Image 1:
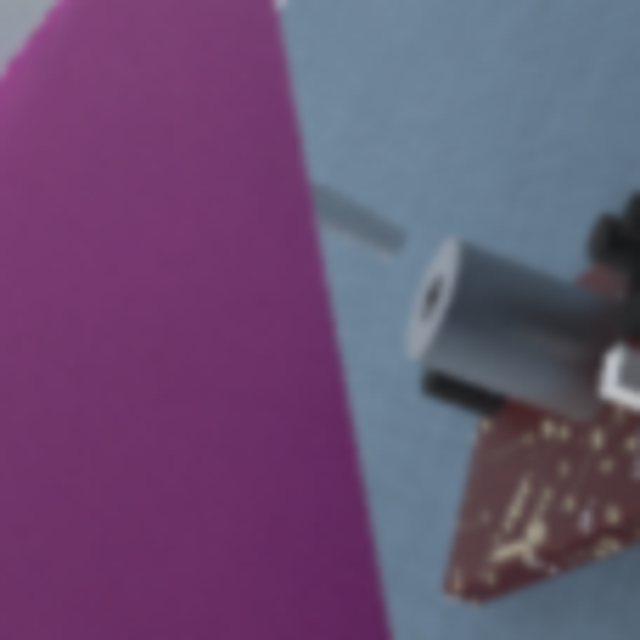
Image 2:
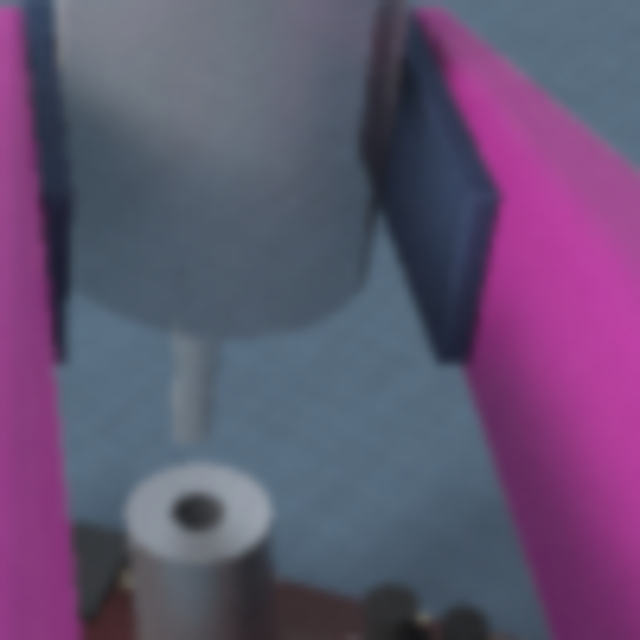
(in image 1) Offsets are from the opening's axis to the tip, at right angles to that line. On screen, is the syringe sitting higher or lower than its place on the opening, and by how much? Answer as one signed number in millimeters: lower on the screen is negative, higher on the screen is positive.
+3.3 mm

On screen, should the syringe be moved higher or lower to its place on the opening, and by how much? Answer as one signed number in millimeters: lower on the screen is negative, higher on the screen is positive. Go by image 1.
-3.3 mm

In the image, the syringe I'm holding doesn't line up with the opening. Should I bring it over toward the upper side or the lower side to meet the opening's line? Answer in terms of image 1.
lower

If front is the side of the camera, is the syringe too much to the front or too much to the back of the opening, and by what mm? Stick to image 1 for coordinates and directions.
Too much to the back, 3.7 mm.
